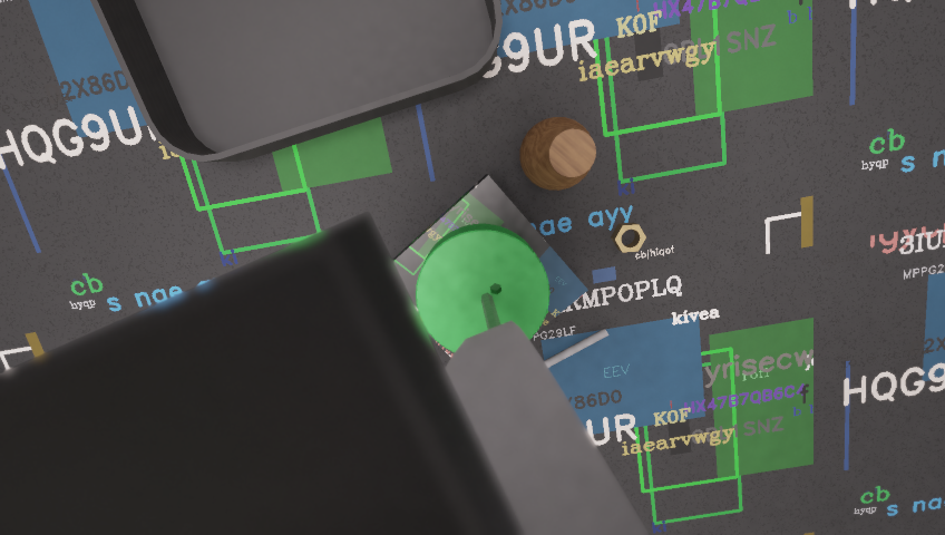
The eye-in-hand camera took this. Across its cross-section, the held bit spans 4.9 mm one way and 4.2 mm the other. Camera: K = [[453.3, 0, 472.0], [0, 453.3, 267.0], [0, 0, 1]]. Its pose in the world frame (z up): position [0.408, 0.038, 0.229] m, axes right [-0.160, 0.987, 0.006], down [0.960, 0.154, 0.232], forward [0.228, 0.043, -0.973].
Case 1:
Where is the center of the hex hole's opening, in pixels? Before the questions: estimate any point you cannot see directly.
[495, 289]
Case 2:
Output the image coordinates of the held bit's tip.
[486, 297]
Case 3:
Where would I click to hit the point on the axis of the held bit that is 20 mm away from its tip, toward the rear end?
[491, 315]
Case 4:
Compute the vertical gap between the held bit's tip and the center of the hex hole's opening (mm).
0
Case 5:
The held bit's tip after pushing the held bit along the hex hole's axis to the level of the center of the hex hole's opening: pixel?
[486, 297]
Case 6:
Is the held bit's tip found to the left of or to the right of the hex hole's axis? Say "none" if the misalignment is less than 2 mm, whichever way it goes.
left
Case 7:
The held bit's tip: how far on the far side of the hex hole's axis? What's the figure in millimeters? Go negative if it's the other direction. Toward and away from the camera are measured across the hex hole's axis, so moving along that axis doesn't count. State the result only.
3
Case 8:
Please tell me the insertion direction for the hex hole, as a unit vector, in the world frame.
[0.00, 0.00, -1.00]
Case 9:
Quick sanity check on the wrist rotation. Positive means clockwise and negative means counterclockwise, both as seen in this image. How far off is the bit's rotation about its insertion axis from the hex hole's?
19°
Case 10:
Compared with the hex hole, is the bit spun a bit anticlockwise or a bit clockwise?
clockwise
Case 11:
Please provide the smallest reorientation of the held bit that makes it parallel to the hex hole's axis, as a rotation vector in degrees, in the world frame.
[3, -1, 0]
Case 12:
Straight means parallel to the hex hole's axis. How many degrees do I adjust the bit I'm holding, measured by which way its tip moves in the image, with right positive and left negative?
3°
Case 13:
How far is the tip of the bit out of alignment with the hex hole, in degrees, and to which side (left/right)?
3 degrees, left
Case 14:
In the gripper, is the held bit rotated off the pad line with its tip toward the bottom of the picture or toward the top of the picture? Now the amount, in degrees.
2 degrees up
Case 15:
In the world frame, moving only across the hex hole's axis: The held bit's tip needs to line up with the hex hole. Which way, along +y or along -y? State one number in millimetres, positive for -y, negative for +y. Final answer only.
-3
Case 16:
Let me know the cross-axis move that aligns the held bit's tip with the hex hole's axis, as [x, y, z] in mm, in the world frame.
[-4.3, 3.2, 0.0]
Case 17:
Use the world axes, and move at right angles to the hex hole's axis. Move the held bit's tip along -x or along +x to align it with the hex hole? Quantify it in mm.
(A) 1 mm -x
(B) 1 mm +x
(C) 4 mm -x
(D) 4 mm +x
C
